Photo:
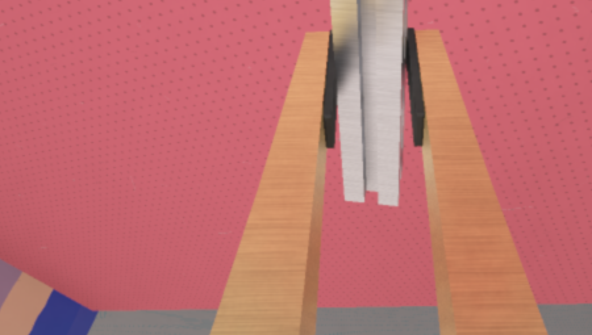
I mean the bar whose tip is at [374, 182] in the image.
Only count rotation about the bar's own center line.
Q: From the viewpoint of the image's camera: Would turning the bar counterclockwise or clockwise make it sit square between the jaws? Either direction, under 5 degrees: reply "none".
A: counterclockwise

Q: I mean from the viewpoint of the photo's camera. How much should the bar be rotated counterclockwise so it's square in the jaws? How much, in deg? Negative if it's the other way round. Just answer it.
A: 8.5

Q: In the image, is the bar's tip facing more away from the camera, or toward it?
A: away

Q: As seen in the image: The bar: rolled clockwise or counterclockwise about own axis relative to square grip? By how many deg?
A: 8.5 degrees clockwise
